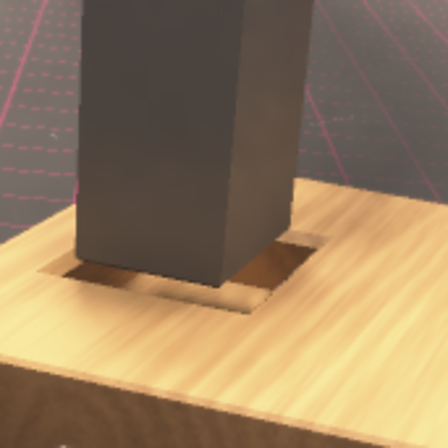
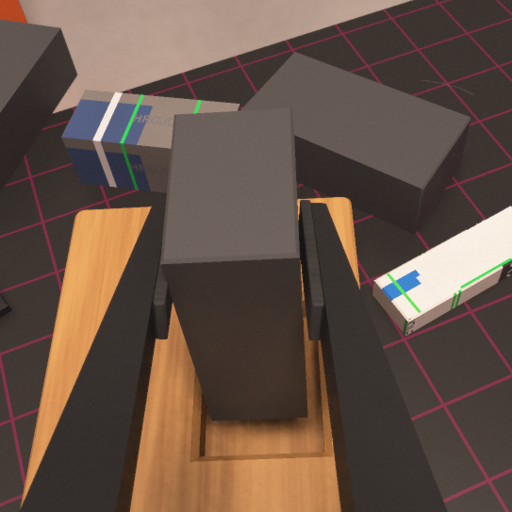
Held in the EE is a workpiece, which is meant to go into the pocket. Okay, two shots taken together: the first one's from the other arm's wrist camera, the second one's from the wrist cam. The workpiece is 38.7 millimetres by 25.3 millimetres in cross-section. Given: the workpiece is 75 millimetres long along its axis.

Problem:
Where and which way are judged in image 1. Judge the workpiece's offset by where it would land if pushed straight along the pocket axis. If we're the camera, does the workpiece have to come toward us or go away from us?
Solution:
away from us
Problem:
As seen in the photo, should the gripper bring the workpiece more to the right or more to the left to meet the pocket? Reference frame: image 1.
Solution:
It should bring it more to the right.
